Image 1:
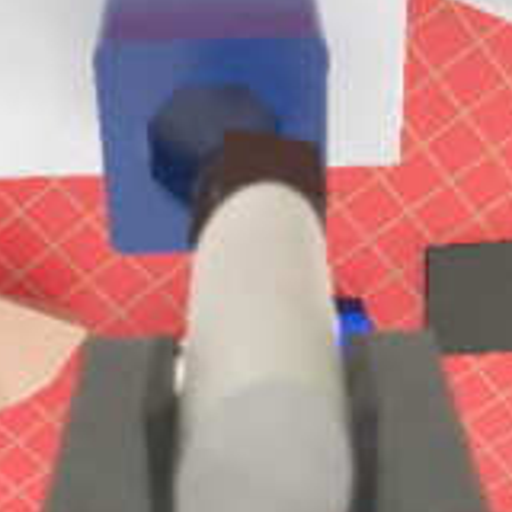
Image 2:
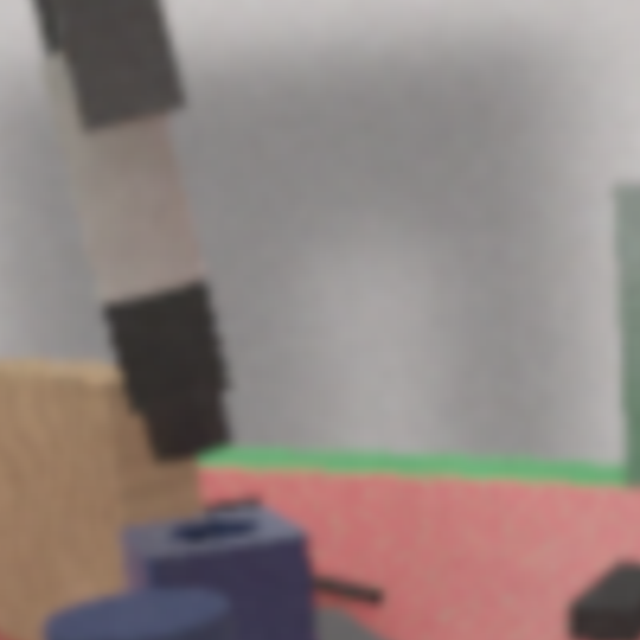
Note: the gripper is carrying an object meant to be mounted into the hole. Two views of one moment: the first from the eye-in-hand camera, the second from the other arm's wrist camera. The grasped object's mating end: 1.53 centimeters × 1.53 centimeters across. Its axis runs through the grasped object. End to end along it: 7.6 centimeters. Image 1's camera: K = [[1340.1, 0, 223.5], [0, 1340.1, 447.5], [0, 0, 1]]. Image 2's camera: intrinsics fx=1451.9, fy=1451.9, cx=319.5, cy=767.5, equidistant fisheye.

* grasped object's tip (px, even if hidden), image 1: (256, 192)
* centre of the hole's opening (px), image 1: (214, 151)
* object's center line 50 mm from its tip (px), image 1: (259, 350)
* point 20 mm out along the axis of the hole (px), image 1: (215, 218)
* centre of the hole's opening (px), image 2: (210, 530)
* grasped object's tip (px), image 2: (193, 451)
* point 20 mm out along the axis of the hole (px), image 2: (199, 422)
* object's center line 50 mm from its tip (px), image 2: (128, 188)
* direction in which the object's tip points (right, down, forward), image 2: [0.21, 0.88, 0.42]
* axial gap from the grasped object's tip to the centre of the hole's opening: 14.2 mm
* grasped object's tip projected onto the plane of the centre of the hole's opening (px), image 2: (201, 525)
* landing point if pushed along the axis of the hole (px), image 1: (252, 145)
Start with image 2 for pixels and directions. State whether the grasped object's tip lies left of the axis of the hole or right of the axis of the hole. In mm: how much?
left, 1.6 mm
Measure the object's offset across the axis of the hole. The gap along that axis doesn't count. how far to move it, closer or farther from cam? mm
closer, 4.9 mm
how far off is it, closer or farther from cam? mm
farther, 4.9 mm
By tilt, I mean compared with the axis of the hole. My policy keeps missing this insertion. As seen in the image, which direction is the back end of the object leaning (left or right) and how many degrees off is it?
Left, 8 degrees
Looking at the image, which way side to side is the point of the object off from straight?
Right
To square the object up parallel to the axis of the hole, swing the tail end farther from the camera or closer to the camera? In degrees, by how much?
farther, 3°
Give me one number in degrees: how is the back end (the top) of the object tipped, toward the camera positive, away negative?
+3°
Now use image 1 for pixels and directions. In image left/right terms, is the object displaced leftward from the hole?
No
